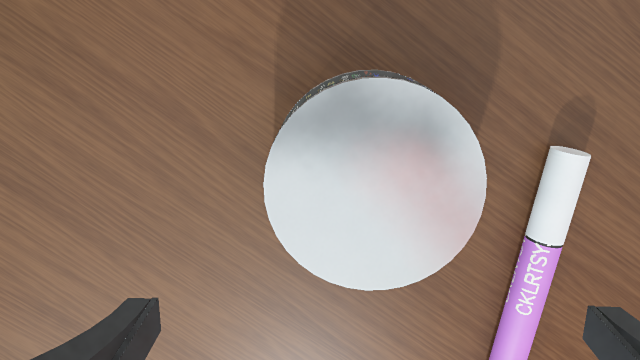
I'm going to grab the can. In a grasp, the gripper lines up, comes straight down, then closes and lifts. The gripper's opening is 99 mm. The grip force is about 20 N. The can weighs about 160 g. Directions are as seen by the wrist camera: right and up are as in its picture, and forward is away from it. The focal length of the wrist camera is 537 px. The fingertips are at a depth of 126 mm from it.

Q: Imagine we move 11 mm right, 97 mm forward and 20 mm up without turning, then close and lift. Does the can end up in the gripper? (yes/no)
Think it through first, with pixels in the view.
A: Open fingertips: (255, 207) and (495, 211)
Their height above the table: 21 mm
Way in: clear.
The fingers overlap it by 14 mm from their tips.
Width at the pads: 82 mm
Once gripped, the pads press on it about 10° from head-on.
Weight: about 160 g
Center of mass: (371, 177), 13 mm horizontally from the middle of where it's gripped
The pads can hold that.
Answer: yes

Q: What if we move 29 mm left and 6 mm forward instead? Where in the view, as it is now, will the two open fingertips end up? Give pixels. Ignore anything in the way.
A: (48, 307) and (451, 315)

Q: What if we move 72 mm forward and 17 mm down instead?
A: (218, 311) and (487, 316)
